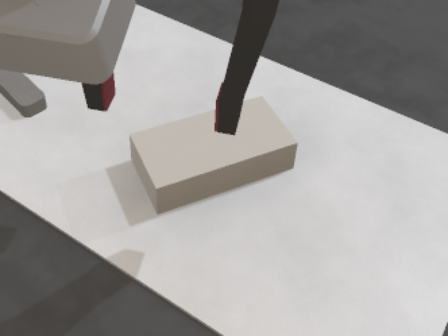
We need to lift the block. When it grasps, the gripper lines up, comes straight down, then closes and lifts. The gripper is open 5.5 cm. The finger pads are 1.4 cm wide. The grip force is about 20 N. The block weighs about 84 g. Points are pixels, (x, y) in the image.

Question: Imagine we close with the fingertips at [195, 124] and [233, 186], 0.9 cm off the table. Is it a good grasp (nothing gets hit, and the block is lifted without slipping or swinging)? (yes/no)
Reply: yes
